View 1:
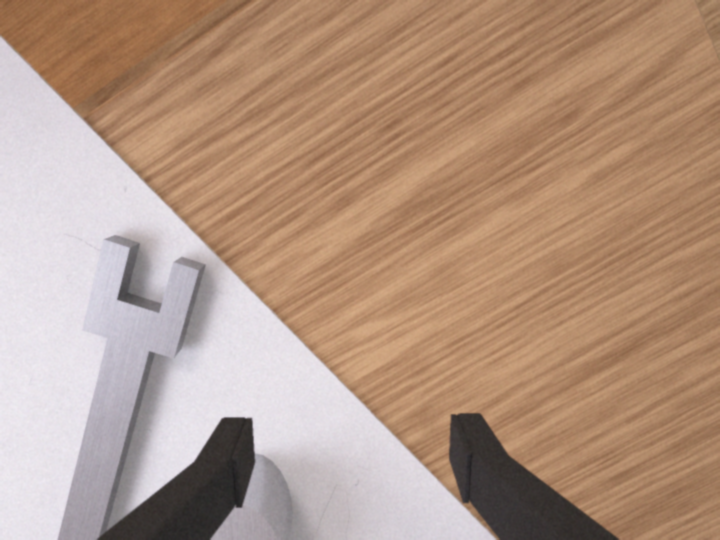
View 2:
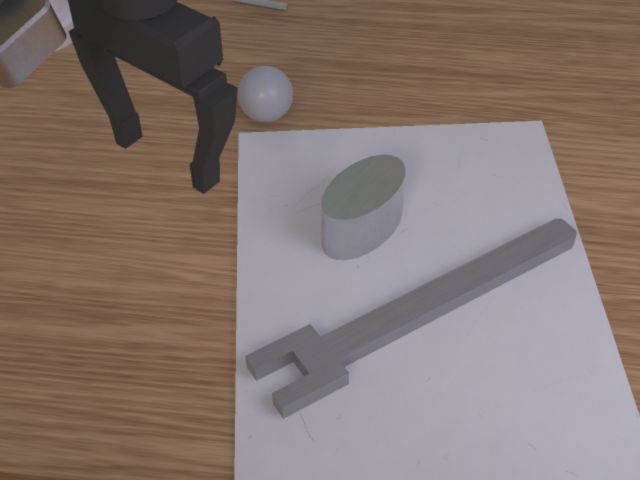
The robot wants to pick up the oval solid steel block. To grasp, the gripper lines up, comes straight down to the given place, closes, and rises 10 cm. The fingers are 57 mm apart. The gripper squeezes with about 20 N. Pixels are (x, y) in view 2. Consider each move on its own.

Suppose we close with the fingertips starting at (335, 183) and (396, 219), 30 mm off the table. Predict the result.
It's held firmly, and lifts cleanly.

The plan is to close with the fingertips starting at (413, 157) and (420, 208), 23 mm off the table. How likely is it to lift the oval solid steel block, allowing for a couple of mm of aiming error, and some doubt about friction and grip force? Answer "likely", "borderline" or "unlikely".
unlikely

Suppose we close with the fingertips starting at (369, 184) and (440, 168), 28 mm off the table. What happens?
A finger hits the oval solid steel block on the way in.

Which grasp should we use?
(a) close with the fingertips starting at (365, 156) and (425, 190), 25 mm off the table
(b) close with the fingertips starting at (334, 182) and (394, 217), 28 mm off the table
(b)

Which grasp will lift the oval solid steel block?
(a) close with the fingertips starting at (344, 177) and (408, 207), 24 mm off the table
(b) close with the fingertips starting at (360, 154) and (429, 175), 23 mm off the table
(a)

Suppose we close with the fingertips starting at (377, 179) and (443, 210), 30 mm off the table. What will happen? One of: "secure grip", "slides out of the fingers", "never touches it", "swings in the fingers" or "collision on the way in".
collision on the way in

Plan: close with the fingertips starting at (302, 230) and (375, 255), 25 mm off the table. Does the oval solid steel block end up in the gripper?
No.

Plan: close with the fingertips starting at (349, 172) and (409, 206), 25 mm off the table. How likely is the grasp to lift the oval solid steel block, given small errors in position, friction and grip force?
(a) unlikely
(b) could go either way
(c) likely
b

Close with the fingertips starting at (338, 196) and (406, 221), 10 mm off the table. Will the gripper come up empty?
No.

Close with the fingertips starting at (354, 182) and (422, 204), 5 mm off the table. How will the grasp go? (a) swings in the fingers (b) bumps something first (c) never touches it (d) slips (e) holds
d
